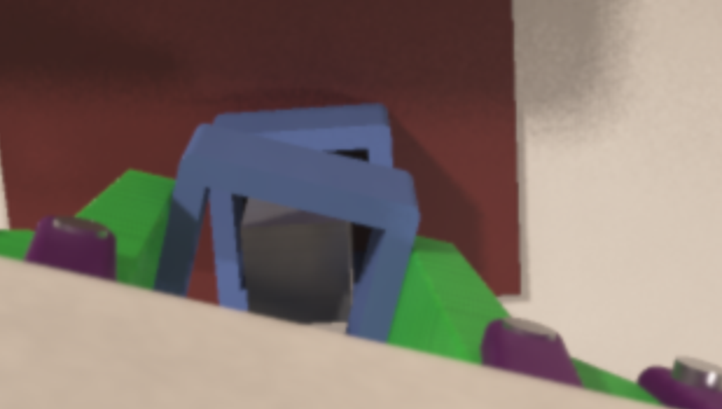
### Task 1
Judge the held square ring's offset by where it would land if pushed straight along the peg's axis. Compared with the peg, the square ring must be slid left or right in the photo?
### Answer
Right
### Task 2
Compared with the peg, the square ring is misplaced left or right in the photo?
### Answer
Left
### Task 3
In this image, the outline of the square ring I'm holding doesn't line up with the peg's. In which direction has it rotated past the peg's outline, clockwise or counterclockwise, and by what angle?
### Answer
Clockwise, 17.6°.
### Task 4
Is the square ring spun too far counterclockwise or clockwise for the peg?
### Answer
Clockwise
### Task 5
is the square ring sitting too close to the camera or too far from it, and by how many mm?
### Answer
too close to the camera, 4.9 mm
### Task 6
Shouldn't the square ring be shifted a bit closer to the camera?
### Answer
No
